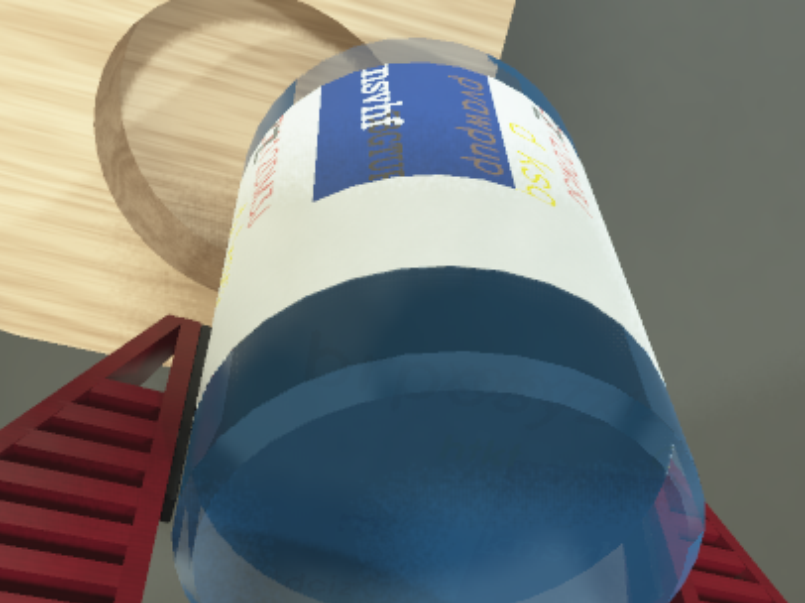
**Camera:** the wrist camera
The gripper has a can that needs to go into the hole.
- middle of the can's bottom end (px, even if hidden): (413, 209)
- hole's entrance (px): (260, 165)
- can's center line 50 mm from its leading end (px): (433, 444)
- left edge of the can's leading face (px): (259, 164)
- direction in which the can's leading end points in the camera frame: [-0.08, -0.71, 0.70]
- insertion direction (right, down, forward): [0.02, -0.68, 0.73]
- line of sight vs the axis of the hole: 26.9 deg
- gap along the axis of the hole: 11.1 mm
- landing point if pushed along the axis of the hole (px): (417, 175)
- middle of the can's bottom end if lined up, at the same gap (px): (246, 198)
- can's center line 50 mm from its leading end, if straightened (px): (385, 431)
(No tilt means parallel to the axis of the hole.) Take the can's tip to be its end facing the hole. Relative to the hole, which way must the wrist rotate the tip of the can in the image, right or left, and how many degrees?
Right, 6.1 degrees
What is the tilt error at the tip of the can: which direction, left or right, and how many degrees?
Left, 6.1°
